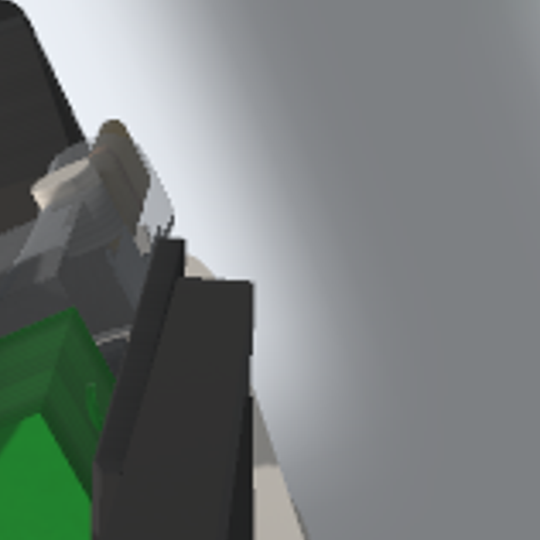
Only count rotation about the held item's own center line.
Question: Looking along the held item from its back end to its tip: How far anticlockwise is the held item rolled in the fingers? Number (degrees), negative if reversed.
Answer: 29
